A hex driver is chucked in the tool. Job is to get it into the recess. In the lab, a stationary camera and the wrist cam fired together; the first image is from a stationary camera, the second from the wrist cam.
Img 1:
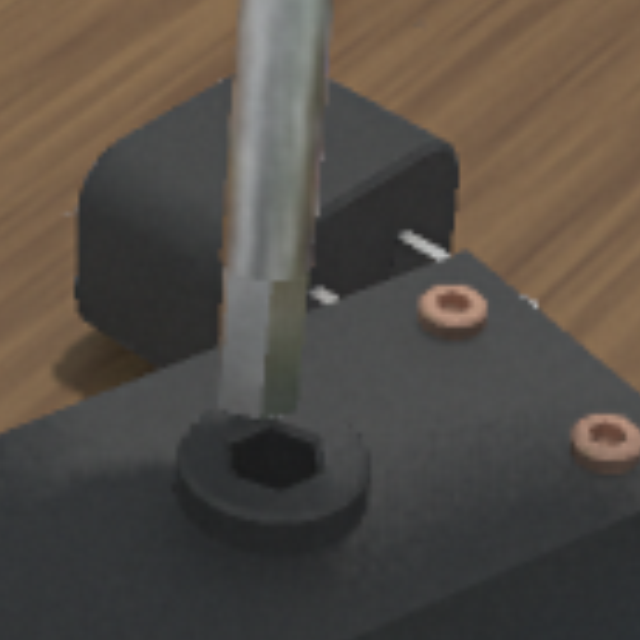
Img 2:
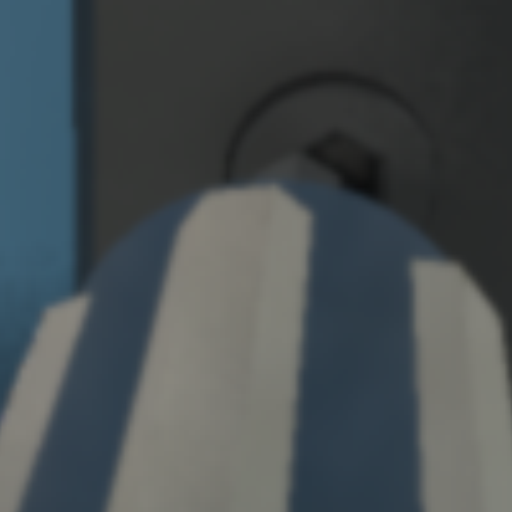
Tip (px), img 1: (255, 402)
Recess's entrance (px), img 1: (274, 454)
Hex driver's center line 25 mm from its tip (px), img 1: (283, 33)
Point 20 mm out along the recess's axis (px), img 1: (292, 193)
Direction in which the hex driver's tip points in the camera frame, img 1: [-0.01, 0.88, 0.47]
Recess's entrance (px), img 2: (334, 188)
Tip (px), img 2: (296, 199)
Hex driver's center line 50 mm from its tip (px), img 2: (272, 428)
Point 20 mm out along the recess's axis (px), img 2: (380, 305)
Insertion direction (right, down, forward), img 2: [-0.12, -0.39, 0.91]
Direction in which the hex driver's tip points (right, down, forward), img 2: [0.01, -0.28, 0.96]
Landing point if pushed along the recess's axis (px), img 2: (292, 186)
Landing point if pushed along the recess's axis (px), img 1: (254, 431)

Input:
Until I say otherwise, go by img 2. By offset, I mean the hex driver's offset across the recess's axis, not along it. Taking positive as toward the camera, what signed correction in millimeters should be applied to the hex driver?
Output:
-1.0 mm

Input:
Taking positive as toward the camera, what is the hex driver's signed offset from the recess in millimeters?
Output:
+1.0 mm

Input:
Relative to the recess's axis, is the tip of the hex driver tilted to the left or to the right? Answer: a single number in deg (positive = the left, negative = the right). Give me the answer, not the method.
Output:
-5

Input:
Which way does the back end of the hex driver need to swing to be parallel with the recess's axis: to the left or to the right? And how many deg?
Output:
Right, 5°

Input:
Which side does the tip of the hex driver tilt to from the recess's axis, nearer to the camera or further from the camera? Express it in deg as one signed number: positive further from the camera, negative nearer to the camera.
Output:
8

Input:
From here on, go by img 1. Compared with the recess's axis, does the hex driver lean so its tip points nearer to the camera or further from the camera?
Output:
Nearer
